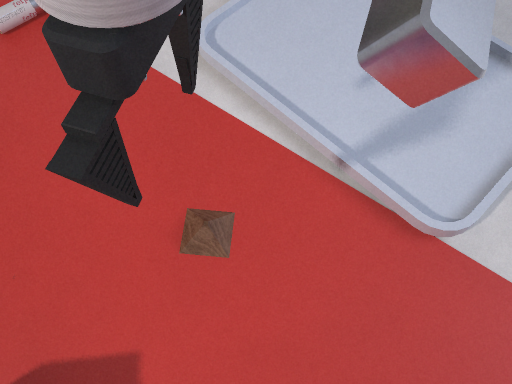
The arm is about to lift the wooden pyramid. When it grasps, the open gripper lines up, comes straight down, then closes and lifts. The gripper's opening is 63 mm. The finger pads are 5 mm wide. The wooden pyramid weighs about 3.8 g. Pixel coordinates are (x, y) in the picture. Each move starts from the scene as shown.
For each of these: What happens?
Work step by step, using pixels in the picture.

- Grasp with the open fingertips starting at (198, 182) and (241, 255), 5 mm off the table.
Way in: clear.
The fingers overlap it by 5 mm from their tips.
They meet a corner or a slope.
That's too steep for friction to hold.
Answer: It slips out of the fingers as they lift.

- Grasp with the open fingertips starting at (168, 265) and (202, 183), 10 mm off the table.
Way in: clear.
Between the pads: nothing. They close 2 mm short of it.
Answer: The fingers miss it, and close on air.
